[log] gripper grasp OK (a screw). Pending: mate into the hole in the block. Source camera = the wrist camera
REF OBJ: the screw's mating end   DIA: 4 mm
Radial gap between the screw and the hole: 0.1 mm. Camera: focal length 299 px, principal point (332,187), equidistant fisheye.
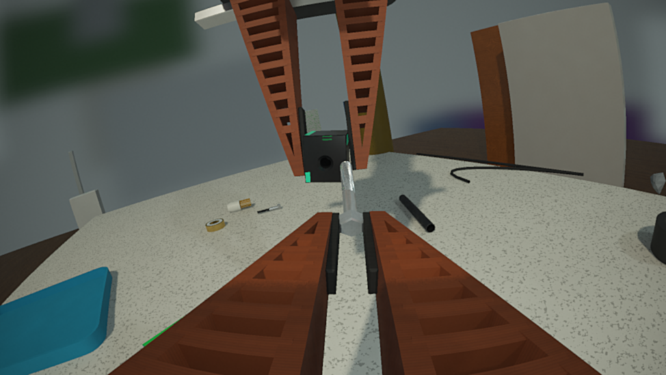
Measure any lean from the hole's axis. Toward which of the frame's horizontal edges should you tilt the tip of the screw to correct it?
Toward the bottom edge
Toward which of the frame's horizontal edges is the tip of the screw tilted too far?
Toward the top edge
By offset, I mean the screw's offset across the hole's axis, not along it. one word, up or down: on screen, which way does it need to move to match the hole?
down
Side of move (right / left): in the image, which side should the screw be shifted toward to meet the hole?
Left
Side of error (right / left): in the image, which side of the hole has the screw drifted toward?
Right
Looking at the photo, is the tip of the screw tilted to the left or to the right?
To the left.
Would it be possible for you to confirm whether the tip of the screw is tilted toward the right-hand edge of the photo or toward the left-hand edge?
It is tilted toward the left-hand edge.
